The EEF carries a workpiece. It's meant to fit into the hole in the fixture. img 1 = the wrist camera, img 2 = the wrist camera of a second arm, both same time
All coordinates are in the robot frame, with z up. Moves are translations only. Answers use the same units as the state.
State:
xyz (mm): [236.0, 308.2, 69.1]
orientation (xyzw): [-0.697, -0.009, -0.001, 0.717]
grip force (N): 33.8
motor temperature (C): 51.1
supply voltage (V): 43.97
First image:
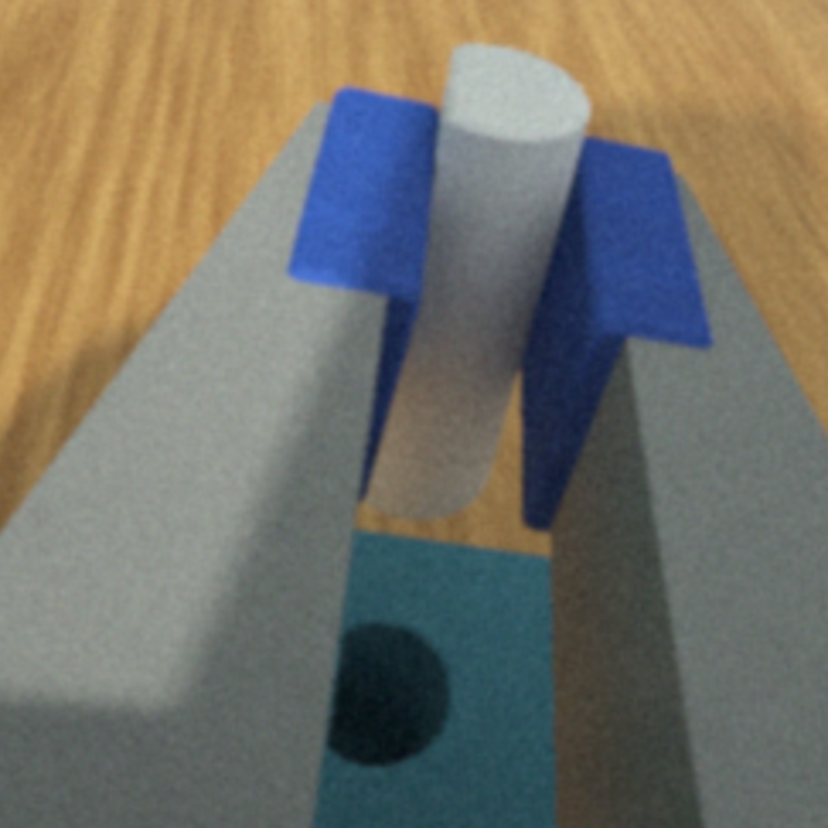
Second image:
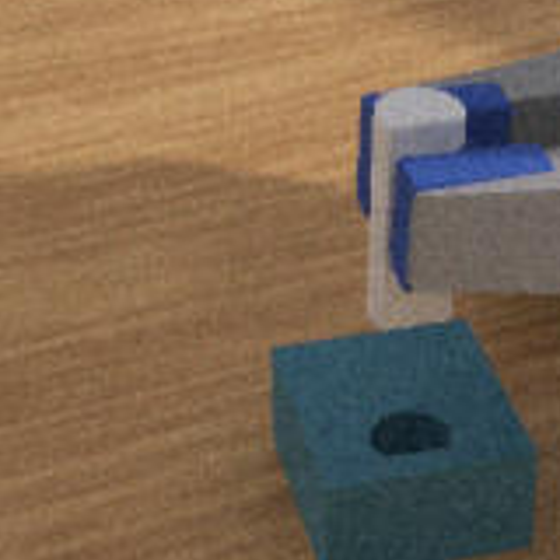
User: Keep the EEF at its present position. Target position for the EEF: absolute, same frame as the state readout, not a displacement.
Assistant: [236.0, 308.2, 69.1]
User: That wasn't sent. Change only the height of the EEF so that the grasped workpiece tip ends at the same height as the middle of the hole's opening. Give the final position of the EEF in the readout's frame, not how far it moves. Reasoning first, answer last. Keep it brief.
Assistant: Now at [236.0, 308.2, 69.1]
Move by [0.0, 0.0, -26.3]
x: 236.0 + 0.0 = 236.0
y: 308.2 + 0.0 = 308.2
z: 69.1 - 26.3 = 42.8
Final answer: [236.0, 308.2, 42.8]
